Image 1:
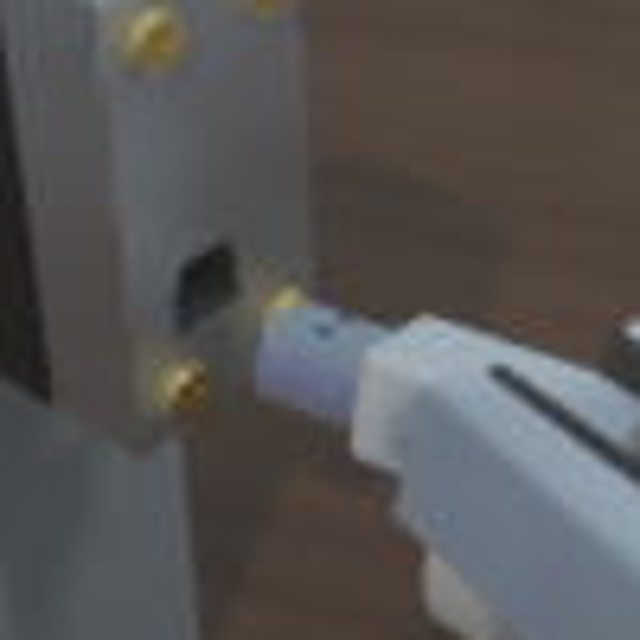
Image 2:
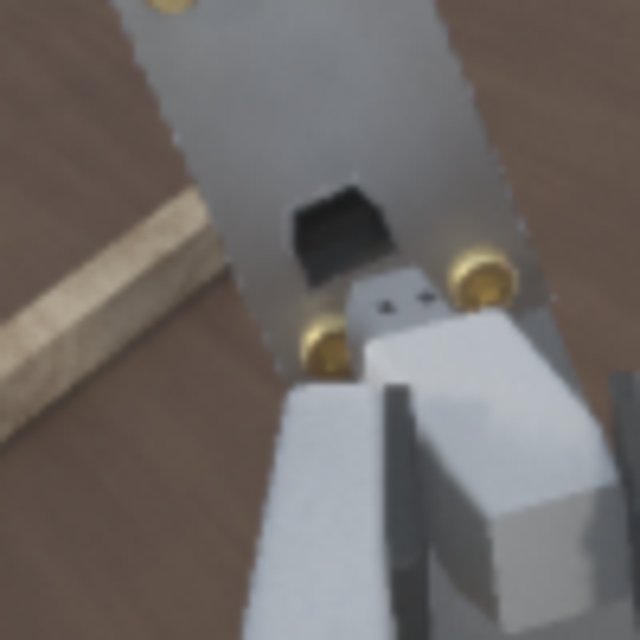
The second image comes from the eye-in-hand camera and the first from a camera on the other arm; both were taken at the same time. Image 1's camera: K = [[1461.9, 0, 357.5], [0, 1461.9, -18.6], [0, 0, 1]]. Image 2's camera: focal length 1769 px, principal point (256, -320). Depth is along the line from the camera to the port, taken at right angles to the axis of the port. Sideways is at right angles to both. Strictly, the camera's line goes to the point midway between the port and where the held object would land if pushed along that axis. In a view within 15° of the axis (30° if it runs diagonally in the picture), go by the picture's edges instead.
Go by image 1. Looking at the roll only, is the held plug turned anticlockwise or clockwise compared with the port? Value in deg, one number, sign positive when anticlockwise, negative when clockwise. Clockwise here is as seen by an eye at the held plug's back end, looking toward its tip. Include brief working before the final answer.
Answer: Across its tip, its midline runs from (277, 378) to (284, 307)
Matched to the port, that would run from (283, 373) to (278, 311)
So it's rolled about 15° clockwise
Answer: -15
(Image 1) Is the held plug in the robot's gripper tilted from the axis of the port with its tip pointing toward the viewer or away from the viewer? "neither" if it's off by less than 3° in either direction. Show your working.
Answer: If it were straight, the held plug would be seen about 56° from end-on
It's seen about 61° from end-on
Its back end leans 61 - 56 = 5° away from the viewer, so its tip points toward the viewer
Answer: toward
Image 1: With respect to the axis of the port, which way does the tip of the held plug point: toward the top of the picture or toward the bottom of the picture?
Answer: down
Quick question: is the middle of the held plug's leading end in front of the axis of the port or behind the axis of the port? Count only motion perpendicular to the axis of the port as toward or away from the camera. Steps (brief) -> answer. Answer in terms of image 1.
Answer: Image 1: tip at (280, 343), port at (206, 284)
Image 2: tip at (388, 313), port at (339, 234)
Let g be the gap along the axis, d the offset away from image 1's camera, and s the offset downward in image 1
s ≈ 1.5 mm
In image 1 it looks 8.9 mm out along the axis: 0.8 g + 0.6 d = 8.9
In image 2 it looks 1.6 mm across the axis (right is positive): 0.7 d - 0.71 s = 1.6
Solving: g = 8.3 mm, d = 3.8 mm
Answer: behind
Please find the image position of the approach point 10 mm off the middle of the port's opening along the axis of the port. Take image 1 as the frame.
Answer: (281, 324)
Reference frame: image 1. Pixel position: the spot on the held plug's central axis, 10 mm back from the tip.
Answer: (369, 376)
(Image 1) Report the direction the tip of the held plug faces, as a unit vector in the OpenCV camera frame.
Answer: [-0.85, -0.18, 0.50]
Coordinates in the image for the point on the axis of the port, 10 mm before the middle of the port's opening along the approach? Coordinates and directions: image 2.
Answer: (361, 292)
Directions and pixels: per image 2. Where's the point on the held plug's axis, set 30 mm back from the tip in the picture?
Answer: (531, 511)
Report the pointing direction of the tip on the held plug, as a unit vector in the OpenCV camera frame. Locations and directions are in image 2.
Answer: [-0.25, -0.11, 0.96]
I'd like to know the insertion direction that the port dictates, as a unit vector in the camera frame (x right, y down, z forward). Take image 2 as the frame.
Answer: [-0.14, -0.18, 0.97]
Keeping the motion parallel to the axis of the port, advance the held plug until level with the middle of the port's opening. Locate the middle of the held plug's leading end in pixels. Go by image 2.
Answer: (368, 263)
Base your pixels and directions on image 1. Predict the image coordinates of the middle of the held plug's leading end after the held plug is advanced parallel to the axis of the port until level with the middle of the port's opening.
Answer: (218, 309)
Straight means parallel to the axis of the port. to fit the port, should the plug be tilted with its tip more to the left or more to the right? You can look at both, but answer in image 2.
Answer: right
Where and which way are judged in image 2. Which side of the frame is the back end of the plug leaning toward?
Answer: Right
